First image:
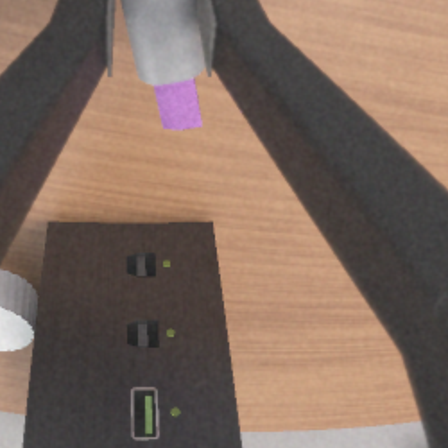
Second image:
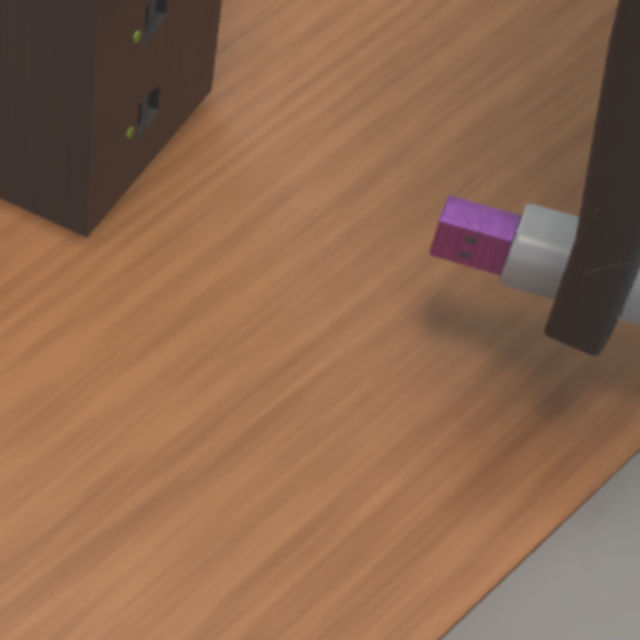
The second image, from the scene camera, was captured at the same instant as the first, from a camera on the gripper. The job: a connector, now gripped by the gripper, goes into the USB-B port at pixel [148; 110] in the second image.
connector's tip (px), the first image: (181, 117)
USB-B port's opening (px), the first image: (141, 264)
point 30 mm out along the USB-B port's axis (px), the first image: (141, 185)
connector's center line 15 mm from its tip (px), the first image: (168, 52)
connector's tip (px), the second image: (439, 222)
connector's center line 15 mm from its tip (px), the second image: (531, 248)
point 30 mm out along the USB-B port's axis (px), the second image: (297, 173)
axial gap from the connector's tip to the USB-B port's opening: 58.2 mm
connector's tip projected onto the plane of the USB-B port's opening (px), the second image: (130, 92)
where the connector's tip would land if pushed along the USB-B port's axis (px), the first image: (171, 294)

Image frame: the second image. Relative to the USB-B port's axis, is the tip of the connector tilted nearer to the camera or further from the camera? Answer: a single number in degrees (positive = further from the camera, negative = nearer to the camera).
-9

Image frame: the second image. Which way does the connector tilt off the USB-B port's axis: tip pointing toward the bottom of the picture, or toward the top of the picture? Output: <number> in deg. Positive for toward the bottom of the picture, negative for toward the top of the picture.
7

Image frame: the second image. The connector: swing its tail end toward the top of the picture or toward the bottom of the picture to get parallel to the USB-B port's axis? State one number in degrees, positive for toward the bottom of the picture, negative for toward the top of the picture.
7

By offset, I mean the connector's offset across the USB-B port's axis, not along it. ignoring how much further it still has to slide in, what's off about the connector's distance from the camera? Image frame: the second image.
it's too close

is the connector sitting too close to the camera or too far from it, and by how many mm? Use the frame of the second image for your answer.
too close to the camera, 12.0 mm

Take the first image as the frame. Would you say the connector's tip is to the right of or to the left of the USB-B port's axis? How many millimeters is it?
7.8 mm right

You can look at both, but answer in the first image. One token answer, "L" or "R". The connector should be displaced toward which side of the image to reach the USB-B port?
L
